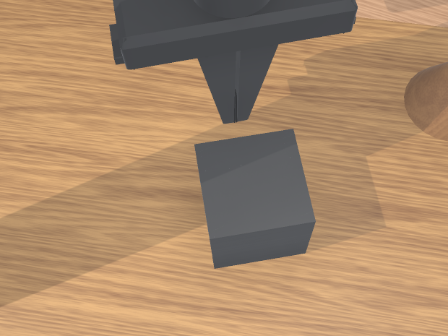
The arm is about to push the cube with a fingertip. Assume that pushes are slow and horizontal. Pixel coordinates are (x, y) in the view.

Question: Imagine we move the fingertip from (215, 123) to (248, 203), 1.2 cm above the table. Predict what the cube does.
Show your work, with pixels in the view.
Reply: In the view, it goes mostly down.
The center of mass is at (252, 201). Projected to the push's height, it's at (251, 211).
The push's line passes through the center of mass.
Pushing down, through the center of mass, slides it with almost no turn.
Answer: It slides along with almost no turn.
